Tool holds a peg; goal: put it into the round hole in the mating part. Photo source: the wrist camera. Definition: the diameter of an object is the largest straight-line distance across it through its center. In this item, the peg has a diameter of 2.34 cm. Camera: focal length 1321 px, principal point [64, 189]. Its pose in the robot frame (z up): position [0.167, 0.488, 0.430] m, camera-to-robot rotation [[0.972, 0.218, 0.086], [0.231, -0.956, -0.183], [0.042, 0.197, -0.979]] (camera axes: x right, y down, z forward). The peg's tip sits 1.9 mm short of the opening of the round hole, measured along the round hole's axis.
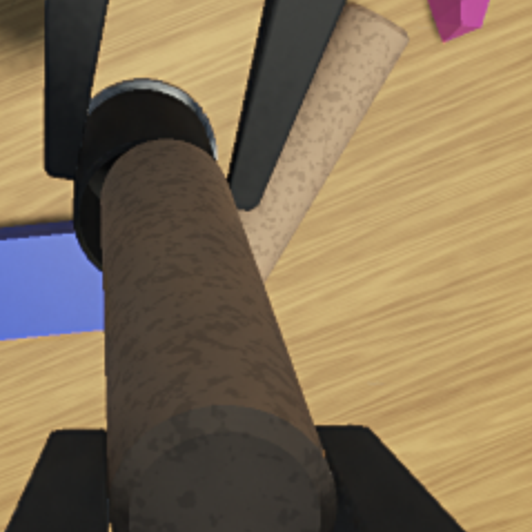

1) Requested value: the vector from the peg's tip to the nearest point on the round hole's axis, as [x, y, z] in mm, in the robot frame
[-1.3, -4.2, -0.5]
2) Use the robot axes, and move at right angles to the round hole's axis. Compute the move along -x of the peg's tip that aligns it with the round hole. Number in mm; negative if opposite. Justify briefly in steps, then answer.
Move right ≈ -2.9 mm, along [0.92, 0.40, 0.08]
Move farther from the camera ≈ 3.4 mm, along [0.40, -0.91, -0.08]
x: -2.9 × 0.92 + 3.4 × 0.4 = -1.3 mm
So: 1.3
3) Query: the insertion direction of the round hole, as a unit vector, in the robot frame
[0.04, 0.10, -0.99]
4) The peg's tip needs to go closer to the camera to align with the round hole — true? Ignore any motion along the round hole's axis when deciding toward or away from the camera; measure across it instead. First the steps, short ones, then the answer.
Tip at [164, 198], round hole at [151, 215]
Gap along the axis ≈ 1.9 mm
Pushed straight in, it lands at [164, 195]
Its miss has a component of 17.6 px closer to the camera
Scale that way ≈ 5.2 px/mm
Offset = 17.6 / 5.2 = 3.4 mm
So: No
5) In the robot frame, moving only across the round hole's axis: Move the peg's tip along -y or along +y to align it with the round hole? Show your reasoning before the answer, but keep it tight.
Move right ≈ -2.9 mm, along [0.92, 0.40, 0.08]
Move farther from the camera ≈ 3.4 mm, along [0.40, -0.91, -0.08]
y: -2.9 × 0.4 + 3.4 × -0.91 = -4.3 mm
So: -y
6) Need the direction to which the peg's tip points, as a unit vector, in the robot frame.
[0.04, 0.10, -0.99]
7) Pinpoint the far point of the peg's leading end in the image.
[172, 248]
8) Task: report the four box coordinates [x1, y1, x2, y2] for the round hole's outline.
[79, 146, 222, 282]
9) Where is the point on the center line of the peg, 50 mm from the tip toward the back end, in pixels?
[183, 298]
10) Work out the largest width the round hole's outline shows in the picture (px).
144 px
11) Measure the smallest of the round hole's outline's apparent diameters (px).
136 px
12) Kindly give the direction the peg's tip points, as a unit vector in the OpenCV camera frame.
[0.02, -0.28, 0.96]
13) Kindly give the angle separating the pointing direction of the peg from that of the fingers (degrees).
0°
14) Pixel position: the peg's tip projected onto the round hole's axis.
[151, 218]
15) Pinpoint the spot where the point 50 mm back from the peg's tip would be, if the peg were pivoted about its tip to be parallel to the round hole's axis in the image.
[183, 298]
